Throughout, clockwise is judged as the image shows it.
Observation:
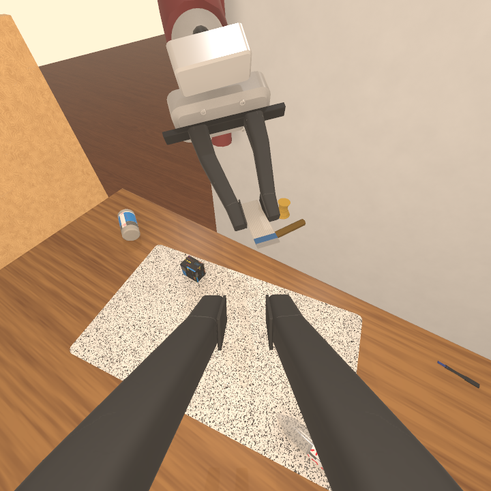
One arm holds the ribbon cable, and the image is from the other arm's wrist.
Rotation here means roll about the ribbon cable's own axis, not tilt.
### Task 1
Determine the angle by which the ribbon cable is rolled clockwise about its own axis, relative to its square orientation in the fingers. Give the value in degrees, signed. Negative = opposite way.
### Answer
0
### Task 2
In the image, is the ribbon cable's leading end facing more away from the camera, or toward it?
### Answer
toward
